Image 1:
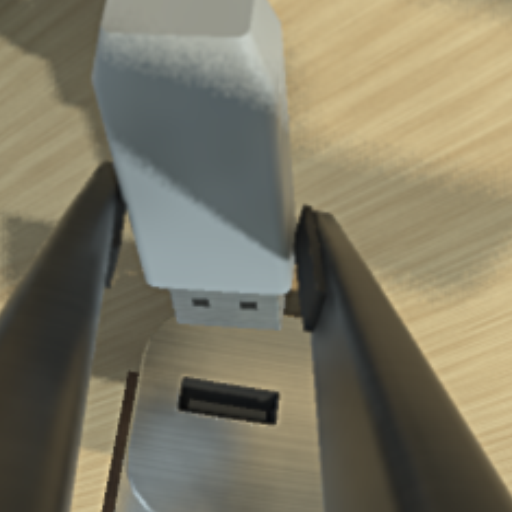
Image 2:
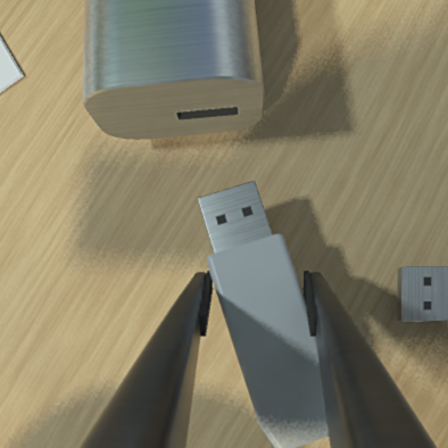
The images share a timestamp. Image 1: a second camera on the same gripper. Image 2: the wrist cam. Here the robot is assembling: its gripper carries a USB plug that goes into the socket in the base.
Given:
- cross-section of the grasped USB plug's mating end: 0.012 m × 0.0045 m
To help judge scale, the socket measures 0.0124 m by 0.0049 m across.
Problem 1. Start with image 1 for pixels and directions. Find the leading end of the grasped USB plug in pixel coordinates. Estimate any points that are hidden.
(231,310)

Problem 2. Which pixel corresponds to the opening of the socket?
(229,401)

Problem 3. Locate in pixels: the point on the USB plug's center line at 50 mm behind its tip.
(181,18)

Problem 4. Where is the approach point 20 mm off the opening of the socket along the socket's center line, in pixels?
(253,327)

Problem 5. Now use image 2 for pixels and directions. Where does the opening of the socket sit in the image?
(207,113)

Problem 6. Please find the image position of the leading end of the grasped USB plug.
(226,191)

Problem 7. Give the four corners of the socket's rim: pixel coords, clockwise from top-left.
(175,112), (237,106), (238,114), (178,120)

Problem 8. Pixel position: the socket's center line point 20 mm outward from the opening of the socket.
(215,210)

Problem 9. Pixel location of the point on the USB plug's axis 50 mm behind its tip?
(305,431)

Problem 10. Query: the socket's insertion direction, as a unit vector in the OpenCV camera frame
[-0.10, -0.94, 0.32]

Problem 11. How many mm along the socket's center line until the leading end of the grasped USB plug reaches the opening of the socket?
15.4 mm

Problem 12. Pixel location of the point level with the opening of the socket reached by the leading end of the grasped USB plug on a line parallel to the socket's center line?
(220,119)

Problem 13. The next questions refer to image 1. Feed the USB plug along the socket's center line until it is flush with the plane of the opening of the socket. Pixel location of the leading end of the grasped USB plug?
(214,369)

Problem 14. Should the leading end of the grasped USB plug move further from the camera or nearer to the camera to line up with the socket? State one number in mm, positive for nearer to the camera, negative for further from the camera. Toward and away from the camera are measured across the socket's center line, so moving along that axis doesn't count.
3.8

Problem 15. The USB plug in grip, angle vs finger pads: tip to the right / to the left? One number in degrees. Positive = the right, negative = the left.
18

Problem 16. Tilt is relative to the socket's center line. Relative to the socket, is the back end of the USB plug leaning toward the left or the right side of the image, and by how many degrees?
Toward the left side, 12 degrees

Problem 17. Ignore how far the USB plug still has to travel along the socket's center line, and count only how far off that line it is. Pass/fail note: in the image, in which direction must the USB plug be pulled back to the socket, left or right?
Right

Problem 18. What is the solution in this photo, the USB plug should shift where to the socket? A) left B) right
B

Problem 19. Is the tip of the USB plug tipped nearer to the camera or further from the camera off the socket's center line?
further

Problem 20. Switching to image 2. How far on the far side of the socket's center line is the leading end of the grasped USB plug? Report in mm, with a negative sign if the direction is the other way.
4.1
